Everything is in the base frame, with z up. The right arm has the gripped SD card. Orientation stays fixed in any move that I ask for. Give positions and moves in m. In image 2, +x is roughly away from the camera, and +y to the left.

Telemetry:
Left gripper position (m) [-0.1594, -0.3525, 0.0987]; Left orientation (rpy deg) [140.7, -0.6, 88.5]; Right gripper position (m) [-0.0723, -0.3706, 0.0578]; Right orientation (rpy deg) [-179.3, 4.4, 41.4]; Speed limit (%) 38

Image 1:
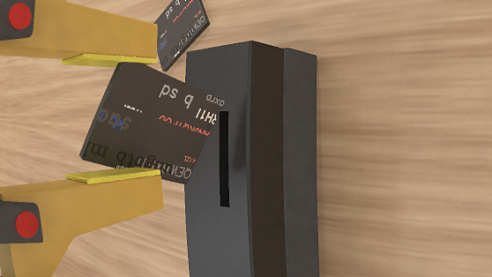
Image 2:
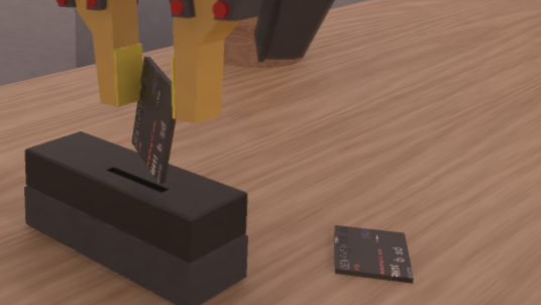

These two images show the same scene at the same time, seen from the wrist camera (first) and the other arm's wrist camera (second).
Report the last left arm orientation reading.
[140.7, -0.6, 88.5]

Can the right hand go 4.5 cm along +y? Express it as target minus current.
[0.0000, 0.0450, 0.0000]

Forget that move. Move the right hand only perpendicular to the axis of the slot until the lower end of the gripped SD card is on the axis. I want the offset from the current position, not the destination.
[0.0032, 0.0032, 0.0000]
